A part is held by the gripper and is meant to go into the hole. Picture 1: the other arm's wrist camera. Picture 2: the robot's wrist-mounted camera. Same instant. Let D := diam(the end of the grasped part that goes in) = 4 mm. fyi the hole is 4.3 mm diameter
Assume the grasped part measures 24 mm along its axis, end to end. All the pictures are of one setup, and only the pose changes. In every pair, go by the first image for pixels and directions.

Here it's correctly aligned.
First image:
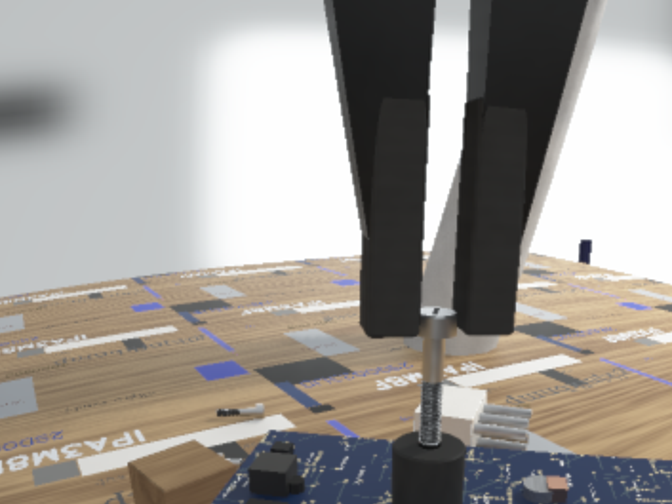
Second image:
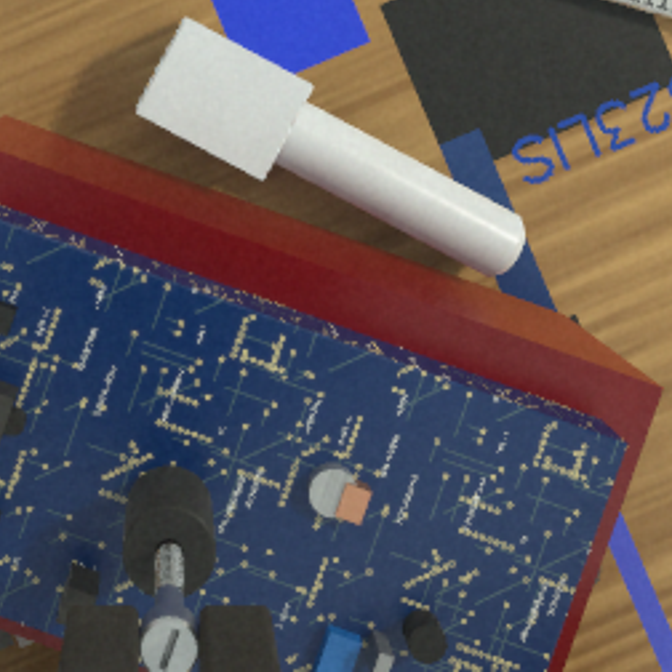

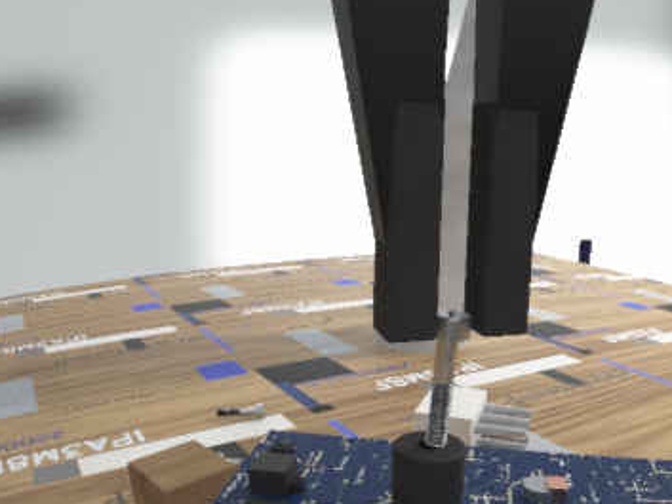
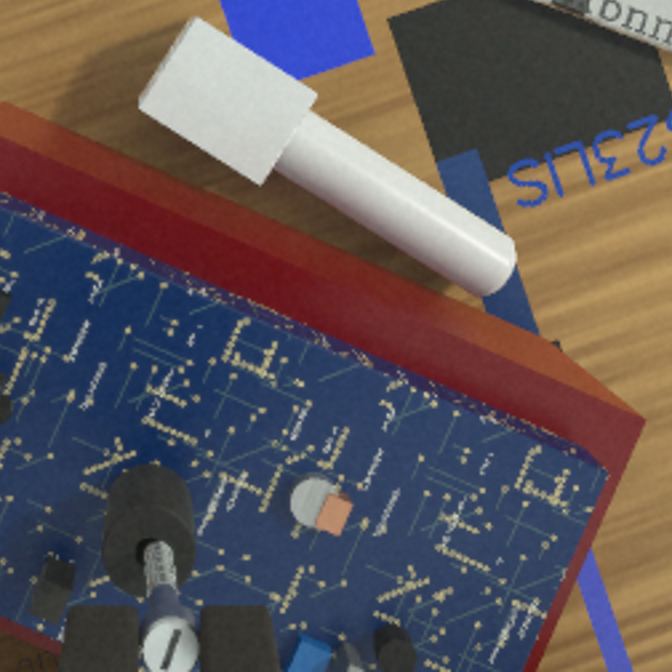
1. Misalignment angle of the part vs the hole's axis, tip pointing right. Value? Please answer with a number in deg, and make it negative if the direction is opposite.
-3

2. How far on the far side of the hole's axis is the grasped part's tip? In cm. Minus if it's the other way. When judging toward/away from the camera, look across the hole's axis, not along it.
0.0

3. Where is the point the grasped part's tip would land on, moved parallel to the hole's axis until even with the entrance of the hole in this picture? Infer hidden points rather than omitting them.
(435, 444)

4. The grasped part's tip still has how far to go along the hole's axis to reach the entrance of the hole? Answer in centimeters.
0.0 cm
